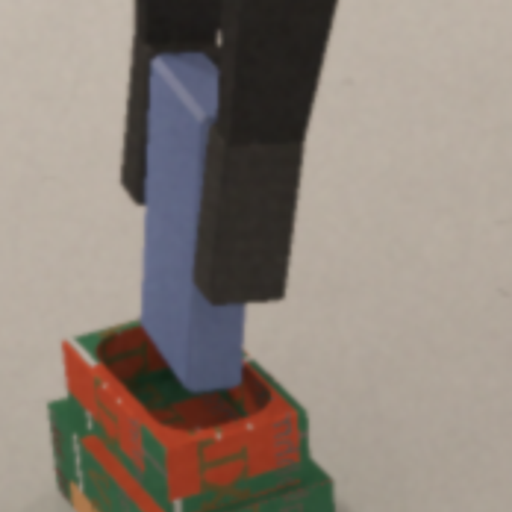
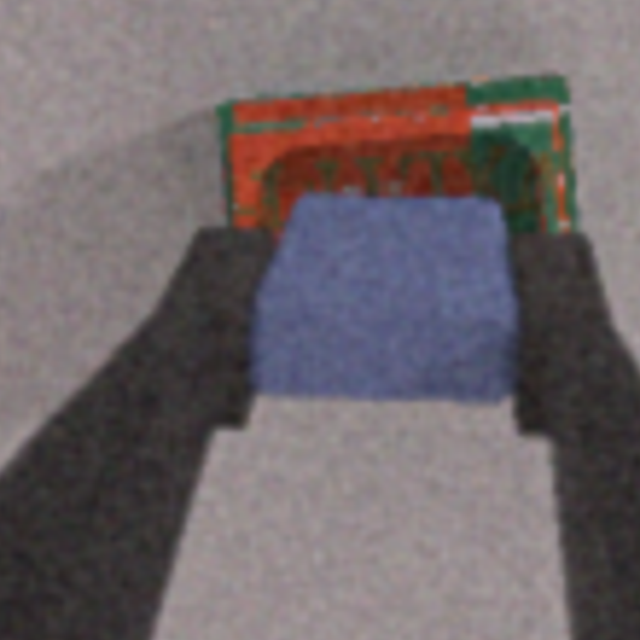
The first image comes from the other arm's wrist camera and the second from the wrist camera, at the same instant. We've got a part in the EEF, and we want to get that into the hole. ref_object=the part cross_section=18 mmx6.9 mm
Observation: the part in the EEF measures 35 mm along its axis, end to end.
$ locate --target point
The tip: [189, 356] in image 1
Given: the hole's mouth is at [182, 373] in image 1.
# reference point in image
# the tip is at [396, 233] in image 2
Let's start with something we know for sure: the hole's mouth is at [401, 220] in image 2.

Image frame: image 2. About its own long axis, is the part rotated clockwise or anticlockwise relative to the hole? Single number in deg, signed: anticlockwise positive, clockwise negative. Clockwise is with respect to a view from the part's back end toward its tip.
-6
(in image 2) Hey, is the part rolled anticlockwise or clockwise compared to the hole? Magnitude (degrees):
6 degrees clockwise
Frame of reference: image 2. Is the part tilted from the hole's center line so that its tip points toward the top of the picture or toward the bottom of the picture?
Up
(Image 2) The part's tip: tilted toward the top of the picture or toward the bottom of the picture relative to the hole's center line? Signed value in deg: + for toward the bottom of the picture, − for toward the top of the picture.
-7
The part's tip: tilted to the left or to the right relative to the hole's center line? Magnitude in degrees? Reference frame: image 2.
1 degree right
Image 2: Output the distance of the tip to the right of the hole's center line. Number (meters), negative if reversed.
-0.0004
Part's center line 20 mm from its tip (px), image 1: [198, 204]
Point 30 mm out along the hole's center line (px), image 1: [163, 144]
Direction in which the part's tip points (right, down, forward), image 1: [-0.14, 0.81, 0.57]
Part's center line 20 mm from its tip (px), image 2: [389, 295]
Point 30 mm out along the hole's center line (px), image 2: [401, 268]
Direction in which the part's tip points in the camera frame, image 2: [0.02, -0.13, 0.99]
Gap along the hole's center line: 0.0022 m
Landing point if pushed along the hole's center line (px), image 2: [396, 230]
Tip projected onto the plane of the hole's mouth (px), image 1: [190, 372]
